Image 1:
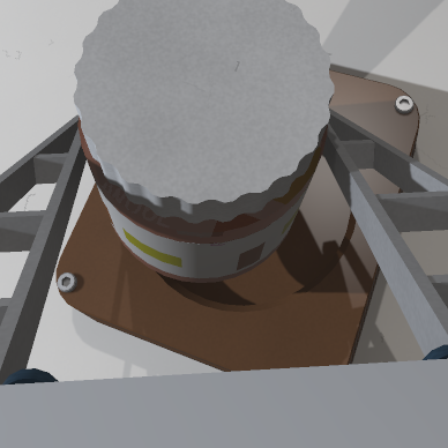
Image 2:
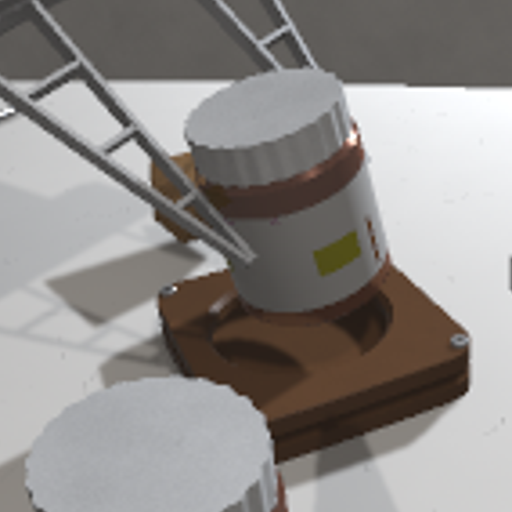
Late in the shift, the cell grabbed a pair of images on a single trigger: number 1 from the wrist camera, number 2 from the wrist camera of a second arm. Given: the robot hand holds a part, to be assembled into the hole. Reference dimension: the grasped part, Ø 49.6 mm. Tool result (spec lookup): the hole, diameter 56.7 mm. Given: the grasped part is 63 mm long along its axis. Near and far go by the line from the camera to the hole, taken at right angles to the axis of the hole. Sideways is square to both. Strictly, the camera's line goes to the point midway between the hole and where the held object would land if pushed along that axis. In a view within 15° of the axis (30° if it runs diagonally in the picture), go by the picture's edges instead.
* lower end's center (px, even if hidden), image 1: [202, 188]
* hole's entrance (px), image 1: [243, 197]
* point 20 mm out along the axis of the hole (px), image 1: [232, 169]
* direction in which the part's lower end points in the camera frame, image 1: [-0.02, 0.41, 0.91]
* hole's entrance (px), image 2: [297, 317]
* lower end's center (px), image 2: [315, 279]
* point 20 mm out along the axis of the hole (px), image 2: [292, 262]
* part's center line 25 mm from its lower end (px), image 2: [295, 214]
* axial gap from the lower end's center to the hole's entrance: 9.4 mm
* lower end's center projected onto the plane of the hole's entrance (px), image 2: [318, 304]
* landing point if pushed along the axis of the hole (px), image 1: [208, 200]
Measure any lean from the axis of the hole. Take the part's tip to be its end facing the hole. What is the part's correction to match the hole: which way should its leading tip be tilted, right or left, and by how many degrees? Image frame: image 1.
Right, 9 degrees
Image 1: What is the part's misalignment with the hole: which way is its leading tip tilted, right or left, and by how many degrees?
Left, 9 degrees
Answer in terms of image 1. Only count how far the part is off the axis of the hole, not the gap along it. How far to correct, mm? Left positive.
-8.8 mm
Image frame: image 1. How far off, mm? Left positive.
8.8 mm
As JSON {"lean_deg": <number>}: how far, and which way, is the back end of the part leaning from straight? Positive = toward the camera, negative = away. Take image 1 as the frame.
{"lean_deg": 7}
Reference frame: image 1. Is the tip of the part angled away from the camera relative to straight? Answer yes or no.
yes
